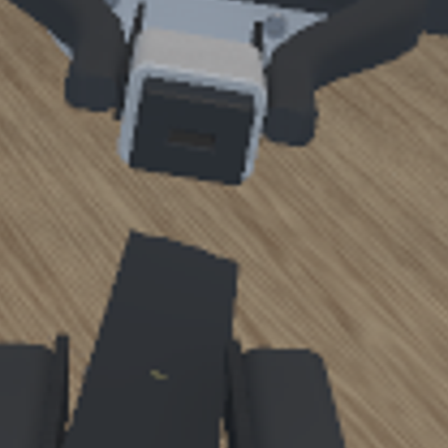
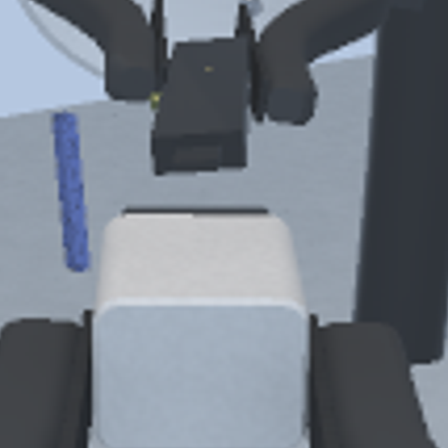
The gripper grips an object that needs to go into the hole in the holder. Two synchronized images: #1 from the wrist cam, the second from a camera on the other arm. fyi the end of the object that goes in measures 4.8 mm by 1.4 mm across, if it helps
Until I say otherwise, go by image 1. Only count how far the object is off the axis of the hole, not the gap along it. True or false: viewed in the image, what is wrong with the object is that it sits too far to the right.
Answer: False

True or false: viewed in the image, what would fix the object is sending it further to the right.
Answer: True

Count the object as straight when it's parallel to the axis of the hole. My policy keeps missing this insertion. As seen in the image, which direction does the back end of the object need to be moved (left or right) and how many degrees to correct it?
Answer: Right, 4 degrees

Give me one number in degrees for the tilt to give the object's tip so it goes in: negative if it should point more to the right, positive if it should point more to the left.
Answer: +4°

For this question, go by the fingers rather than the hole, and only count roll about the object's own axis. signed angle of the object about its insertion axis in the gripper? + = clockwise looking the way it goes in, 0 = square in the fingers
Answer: +15°

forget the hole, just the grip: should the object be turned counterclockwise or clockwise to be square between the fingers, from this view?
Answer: counterclockwise

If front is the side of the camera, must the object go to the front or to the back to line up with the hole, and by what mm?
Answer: To the front, 1.6 mm.
